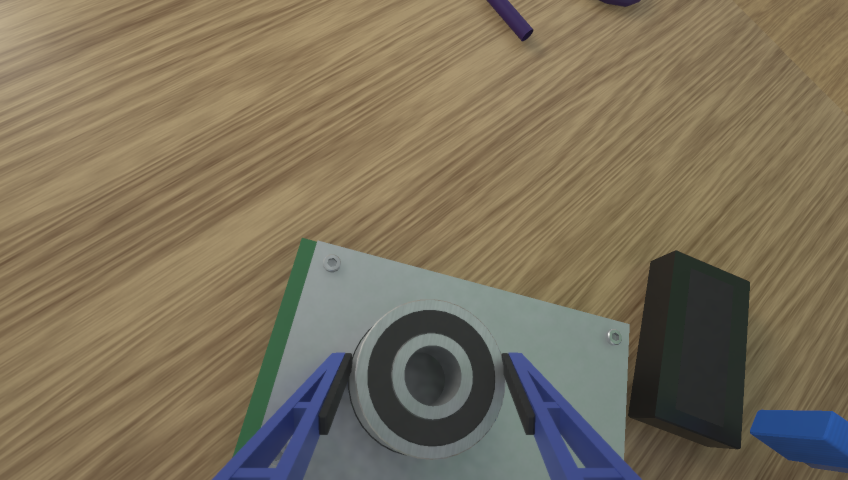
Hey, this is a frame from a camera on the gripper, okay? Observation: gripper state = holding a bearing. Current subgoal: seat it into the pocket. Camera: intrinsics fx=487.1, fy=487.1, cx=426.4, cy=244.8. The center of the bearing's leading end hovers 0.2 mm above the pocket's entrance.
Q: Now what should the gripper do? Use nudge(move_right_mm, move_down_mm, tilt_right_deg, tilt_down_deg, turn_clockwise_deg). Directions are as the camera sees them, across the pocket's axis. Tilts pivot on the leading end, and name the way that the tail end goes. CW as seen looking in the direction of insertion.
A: nudge(0.1, 0.0, 0, 0, 0)
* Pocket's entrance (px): [419, 379]
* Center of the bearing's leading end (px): [419, 379]
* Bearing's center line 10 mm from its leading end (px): [428, 376]
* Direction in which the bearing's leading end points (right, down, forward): [-0.24, 0.32, 0.92]
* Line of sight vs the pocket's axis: 13°
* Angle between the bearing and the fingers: 31°
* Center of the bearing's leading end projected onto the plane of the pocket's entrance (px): [419, 379]
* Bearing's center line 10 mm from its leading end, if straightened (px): [428, 376]
